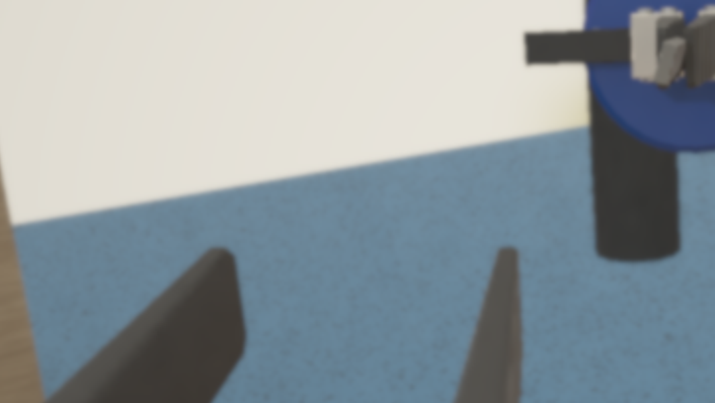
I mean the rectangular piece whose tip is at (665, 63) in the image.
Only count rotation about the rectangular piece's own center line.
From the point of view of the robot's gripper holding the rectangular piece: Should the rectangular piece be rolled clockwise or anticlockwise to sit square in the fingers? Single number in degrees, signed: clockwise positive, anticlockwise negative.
17

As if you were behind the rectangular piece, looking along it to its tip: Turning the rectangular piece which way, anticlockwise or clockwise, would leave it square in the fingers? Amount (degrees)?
Clockwise, 17°

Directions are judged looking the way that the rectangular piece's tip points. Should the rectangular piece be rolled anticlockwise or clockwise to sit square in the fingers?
Clockwise

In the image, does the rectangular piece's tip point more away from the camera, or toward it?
Toward

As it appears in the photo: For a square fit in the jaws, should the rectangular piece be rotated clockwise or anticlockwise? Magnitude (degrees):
Anticlockwise, 17°
